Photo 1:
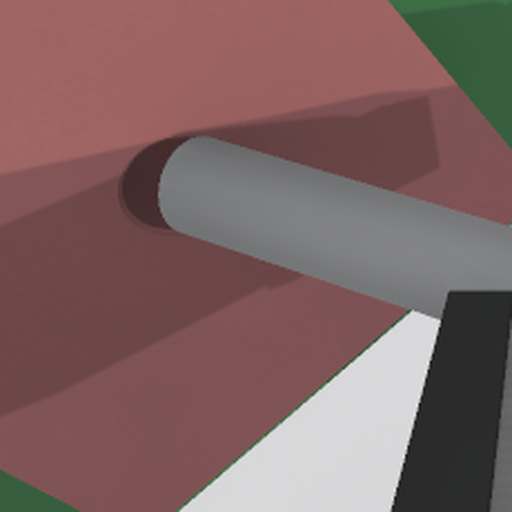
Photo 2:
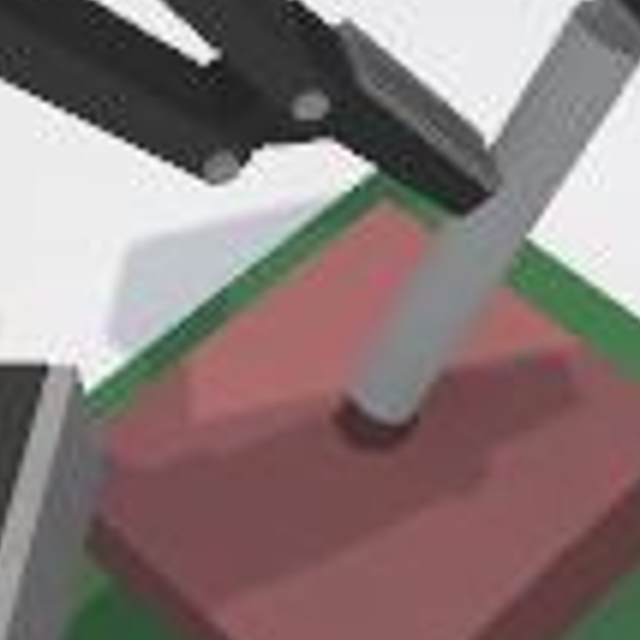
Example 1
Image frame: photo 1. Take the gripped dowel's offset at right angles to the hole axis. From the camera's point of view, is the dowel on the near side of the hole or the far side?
The near side.
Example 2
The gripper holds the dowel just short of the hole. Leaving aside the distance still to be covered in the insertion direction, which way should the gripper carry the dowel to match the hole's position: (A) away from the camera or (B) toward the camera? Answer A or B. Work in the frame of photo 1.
A
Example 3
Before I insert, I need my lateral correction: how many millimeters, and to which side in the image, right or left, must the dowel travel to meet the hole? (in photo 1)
2 mm, left
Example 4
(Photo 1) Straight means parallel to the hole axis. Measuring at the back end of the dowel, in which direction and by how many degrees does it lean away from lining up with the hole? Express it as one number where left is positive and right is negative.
-31.6°
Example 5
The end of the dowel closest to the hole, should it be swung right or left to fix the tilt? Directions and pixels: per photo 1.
It should be swung right.
